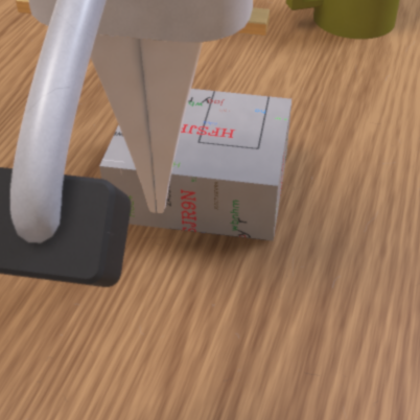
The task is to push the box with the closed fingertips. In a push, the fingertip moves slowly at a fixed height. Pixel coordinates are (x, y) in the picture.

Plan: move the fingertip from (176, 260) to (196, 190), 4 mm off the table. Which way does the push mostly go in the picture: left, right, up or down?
up

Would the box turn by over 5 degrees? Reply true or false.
false
